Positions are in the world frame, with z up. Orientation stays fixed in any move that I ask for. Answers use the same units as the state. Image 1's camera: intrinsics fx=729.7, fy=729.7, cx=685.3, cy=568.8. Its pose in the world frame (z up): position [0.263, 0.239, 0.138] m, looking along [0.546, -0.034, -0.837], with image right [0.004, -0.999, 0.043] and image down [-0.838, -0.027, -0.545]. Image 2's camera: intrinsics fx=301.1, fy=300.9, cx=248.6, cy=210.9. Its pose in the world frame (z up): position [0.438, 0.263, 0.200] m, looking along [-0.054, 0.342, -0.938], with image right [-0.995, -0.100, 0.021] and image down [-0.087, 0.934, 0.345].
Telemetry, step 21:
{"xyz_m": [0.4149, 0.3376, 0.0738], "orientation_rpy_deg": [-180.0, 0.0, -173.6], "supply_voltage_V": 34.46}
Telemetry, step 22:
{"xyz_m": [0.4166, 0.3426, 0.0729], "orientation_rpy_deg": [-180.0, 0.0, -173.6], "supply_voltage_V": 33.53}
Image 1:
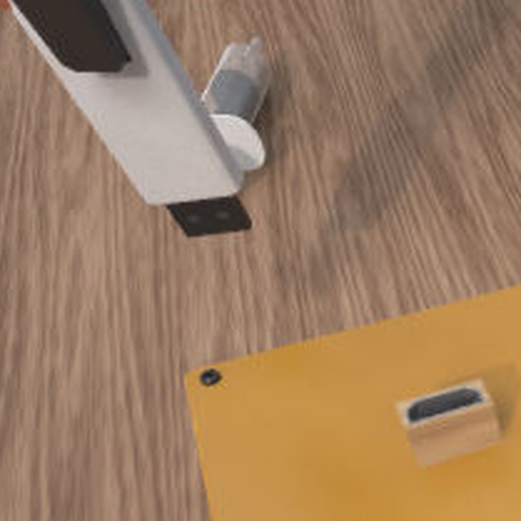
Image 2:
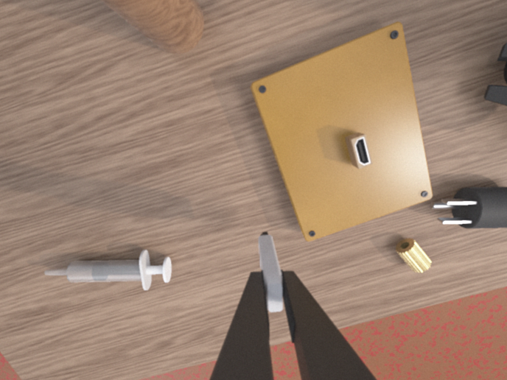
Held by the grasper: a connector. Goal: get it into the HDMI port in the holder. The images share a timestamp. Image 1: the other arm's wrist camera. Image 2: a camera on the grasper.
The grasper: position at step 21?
[0.4149, 0.3376, 0.0738]

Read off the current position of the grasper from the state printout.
[0.4166, 0.3426, 0.0729]

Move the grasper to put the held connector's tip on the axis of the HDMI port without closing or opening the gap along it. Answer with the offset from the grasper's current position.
[-0.0483, -0.0579, 0.0000]

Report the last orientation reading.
[-180.0, 0.0, -173.6]
